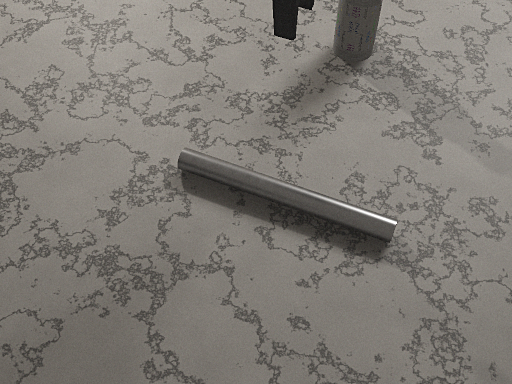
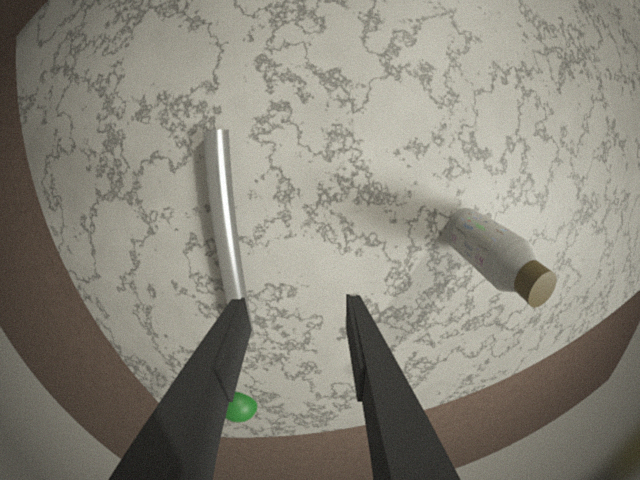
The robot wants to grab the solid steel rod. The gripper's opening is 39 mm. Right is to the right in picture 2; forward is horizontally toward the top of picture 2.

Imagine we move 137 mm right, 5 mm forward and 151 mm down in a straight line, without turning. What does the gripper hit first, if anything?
The bottle
